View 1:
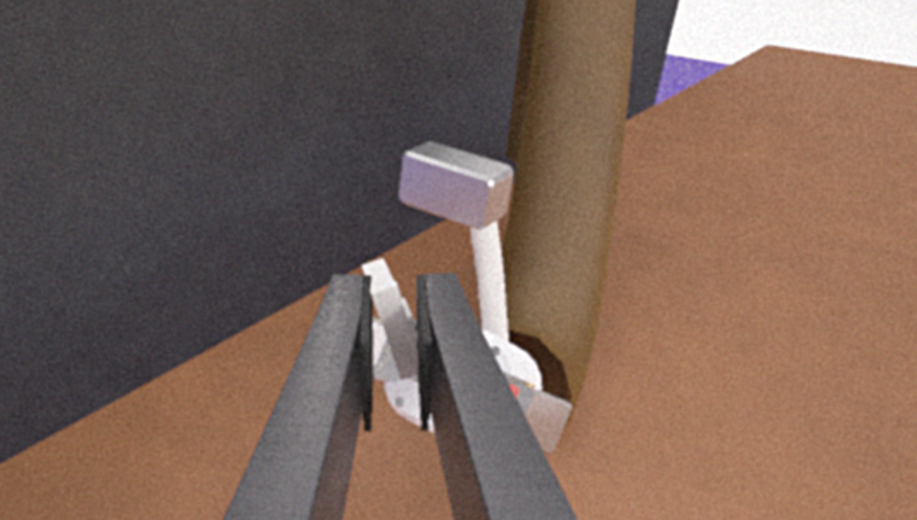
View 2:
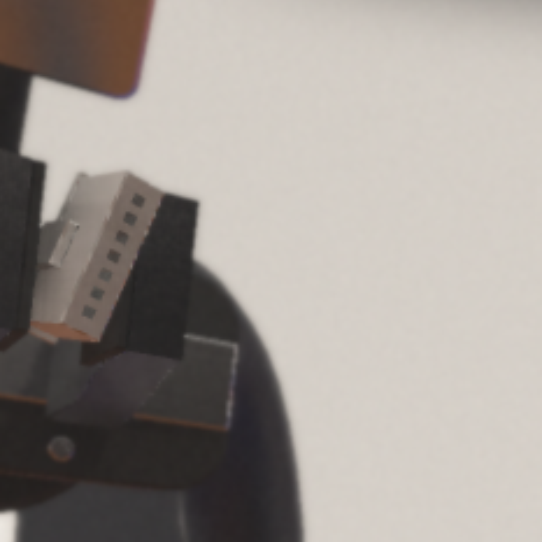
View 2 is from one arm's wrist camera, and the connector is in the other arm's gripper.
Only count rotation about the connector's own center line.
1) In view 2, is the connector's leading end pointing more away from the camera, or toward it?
toward
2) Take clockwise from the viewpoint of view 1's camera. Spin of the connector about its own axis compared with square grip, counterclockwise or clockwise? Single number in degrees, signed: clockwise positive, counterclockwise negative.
-15.6
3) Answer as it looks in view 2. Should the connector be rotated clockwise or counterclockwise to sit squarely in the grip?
counterclockwise
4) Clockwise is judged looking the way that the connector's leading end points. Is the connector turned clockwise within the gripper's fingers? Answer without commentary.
no
